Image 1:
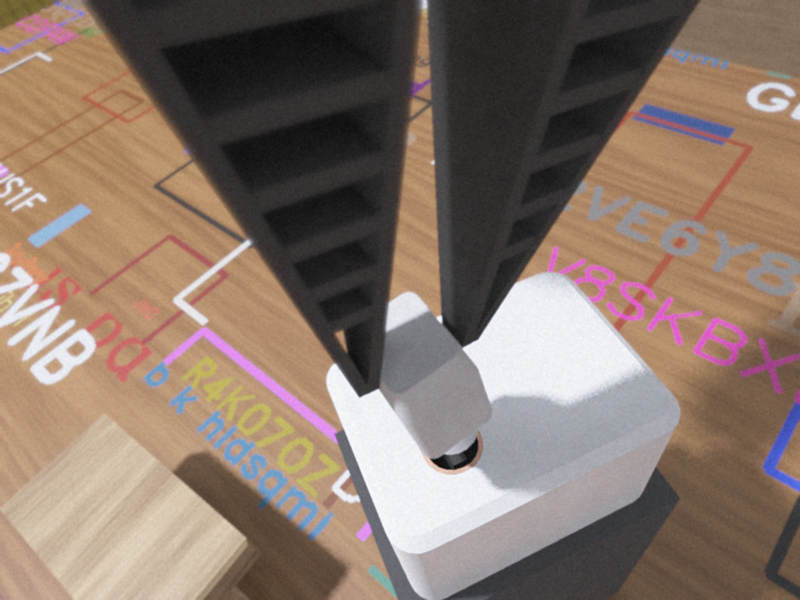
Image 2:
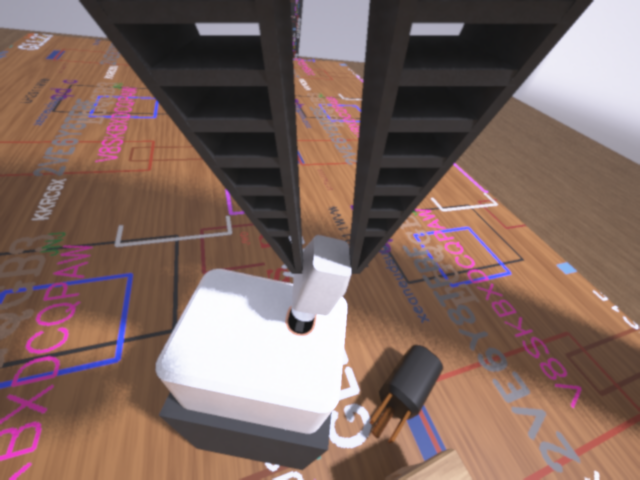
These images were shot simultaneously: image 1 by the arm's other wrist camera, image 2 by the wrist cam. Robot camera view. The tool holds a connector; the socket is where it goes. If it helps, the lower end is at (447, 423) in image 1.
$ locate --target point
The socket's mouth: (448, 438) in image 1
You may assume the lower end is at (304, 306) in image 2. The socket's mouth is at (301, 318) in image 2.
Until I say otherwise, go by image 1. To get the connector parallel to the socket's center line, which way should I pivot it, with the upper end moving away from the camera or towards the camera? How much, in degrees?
Away, 4 degrees

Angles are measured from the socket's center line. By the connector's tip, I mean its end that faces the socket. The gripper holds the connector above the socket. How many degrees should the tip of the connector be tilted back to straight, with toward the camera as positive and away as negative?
+4°

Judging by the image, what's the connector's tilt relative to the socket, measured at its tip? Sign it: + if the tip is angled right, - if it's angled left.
8°

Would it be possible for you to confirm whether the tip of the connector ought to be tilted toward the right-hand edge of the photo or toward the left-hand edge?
It ought to be tilted toward the left-hand edge.

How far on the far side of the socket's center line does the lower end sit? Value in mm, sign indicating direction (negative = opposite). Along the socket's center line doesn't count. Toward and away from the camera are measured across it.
-1

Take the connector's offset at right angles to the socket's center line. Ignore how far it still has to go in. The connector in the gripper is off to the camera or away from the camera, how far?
To the camera, 1 mm.

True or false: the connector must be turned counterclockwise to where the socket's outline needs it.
False
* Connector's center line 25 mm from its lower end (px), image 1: (404, 342)
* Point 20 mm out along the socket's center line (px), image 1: (438, 372)
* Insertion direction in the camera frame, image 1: [0.13, 0.63, 0.77]
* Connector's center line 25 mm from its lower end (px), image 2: (331, 255)
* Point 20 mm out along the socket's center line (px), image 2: (309, 283)
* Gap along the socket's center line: 7 mm
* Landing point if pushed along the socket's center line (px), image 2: (301, 316)
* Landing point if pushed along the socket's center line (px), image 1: (450, 442)
